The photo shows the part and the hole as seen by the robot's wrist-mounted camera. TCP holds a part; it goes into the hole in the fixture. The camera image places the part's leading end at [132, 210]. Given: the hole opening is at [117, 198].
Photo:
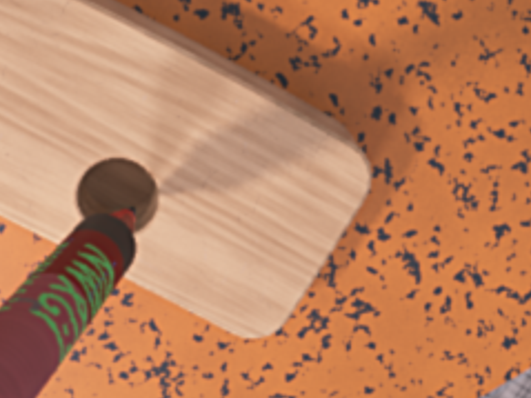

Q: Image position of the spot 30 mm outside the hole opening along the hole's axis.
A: [114, 240]

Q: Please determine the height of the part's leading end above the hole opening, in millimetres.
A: 7.2 mm

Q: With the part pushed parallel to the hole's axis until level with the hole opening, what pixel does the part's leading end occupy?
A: [133, 200]

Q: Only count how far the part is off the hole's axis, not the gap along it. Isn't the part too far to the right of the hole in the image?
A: Yes

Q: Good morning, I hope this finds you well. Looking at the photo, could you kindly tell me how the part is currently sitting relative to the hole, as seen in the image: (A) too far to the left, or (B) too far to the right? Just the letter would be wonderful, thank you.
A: B

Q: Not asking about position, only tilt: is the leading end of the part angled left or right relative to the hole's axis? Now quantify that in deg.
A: Right, 12.8°

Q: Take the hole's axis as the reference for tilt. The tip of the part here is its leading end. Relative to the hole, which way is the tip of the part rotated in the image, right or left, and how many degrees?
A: Right, 12.8 degrees

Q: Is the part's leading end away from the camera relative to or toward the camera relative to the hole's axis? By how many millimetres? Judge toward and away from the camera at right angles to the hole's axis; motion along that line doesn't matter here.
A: Away, 0.4 mm
